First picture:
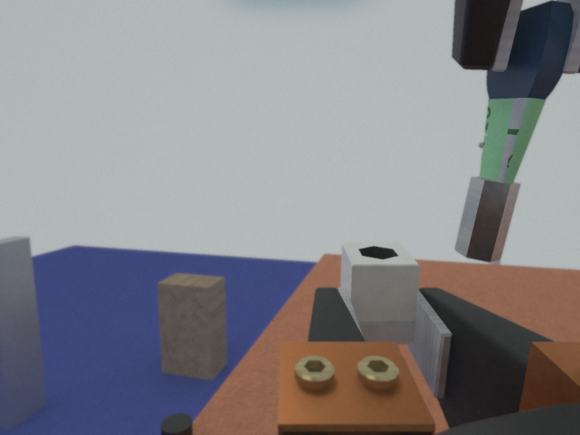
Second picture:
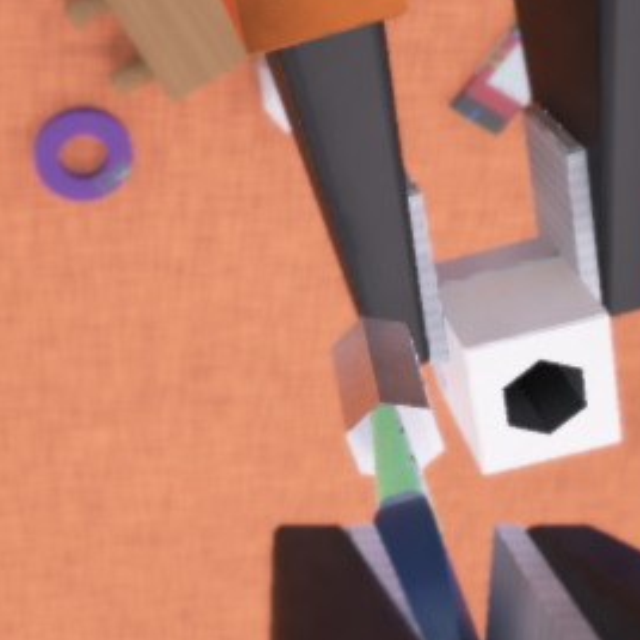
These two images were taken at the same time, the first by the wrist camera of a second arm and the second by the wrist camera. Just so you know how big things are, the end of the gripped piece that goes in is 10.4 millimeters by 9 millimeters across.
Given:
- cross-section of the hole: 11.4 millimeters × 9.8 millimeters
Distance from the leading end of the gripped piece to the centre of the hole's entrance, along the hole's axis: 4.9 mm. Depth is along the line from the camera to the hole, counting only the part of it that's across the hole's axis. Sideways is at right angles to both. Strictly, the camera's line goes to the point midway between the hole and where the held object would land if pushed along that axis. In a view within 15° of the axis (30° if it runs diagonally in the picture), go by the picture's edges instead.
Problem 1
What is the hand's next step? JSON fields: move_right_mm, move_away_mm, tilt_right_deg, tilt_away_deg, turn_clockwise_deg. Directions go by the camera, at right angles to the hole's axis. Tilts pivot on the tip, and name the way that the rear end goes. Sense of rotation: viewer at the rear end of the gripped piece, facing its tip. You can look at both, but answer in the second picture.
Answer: {"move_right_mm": 15.0, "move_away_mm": 20.8, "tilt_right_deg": 6, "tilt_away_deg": 2, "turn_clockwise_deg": 7}

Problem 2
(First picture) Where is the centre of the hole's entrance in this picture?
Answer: (378, 252)

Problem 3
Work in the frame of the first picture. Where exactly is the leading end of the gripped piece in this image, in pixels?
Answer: (476, 255)

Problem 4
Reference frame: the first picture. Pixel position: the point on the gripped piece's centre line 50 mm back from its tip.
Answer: (532, 30)

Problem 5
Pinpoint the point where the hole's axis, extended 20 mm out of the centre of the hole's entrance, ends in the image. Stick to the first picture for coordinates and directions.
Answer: (382, 182)

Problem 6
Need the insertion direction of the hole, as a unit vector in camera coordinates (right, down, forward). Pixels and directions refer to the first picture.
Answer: [0.00, 0.97, 0.26]

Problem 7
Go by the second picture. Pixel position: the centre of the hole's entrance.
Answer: (544, 397)

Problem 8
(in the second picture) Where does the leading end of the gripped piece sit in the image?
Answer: (374, 350)

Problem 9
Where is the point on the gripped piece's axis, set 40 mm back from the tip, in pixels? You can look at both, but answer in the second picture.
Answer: (426, 580)

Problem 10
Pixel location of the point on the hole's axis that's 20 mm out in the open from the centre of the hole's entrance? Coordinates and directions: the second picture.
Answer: (605, 492)

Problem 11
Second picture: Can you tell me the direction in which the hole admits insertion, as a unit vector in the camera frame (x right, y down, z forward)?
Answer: [-0.05, -0.47, 0.88]

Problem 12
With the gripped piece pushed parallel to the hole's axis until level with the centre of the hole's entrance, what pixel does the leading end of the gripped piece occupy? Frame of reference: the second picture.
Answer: (365, 330)

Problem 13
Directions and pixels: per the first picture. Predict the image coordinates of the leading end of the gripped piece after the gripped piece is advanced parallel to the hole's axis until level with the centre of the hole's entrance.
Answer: (474, 273)
